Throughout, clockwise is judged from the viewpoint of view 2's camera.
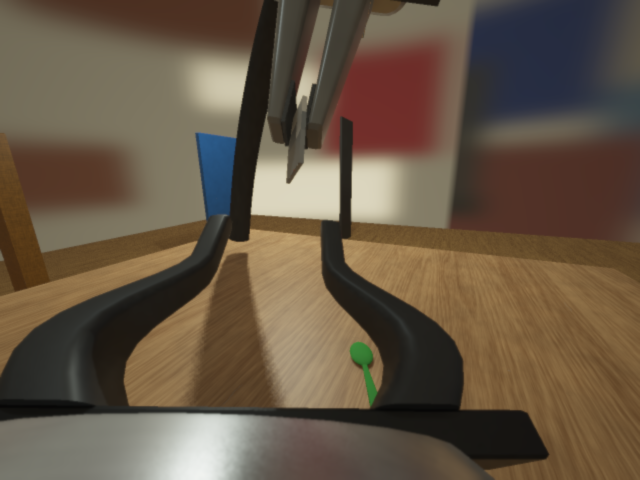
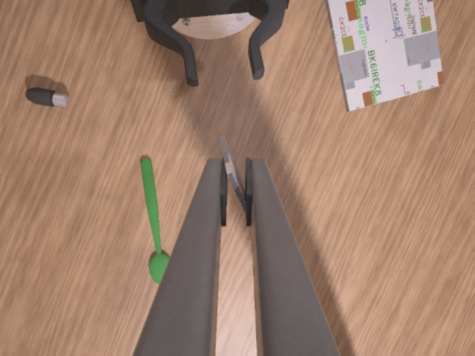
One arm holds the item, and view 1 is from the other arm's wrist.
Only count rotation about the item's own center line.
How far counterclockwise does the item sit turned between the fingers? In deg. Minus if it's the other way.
19

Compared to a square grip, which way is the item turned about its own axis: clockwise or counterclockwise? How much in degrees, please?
Counterclockwise, 19°

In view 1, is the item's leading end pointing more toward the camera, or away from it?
Toward
